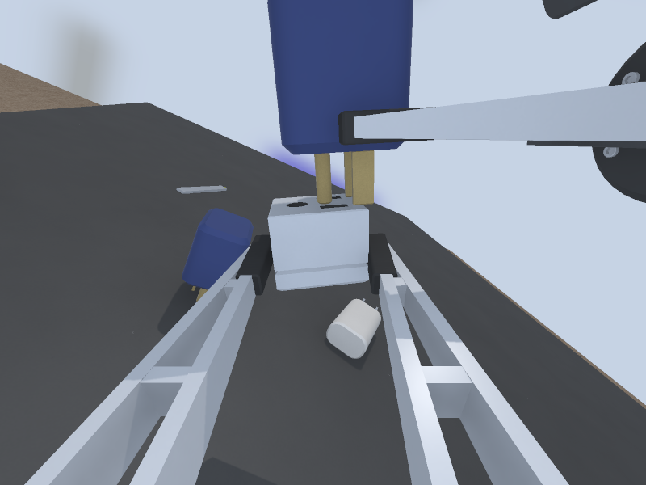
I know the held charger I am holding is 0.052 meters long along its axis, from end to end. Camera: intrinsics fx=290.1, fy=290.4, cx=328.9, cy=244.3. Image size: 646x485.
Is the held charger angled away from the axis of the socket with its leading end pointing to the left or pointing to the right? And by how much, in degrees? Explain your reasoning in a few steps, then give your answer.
Leading end at [342, 201]
50 mm back along its center line: [336, 12]
If it were straight, that would be at [336, 12]
The difference has a component of 0.0 px to the right
At about 3.83 px/mm, that's 0.0 / 3.83 = 0.0 mm
Its rear end leans asin(0.0 / 50) = 0° that way
=> 0°

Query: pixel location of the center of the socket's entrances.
[315, 203]

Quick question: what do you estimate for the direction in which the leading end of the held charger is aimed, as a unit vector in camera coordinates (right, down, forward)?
[0.05, 0.94, 0.35]

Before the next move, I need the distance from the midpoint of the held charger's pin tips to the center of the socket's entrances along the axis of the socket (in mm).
0.2 mm

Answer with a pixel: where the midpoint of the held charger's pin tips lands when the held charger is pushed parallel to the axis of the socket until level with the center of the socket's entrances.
[342, 201]

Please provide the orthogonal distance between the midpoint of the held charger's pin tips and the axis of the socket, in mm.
8.9 mm
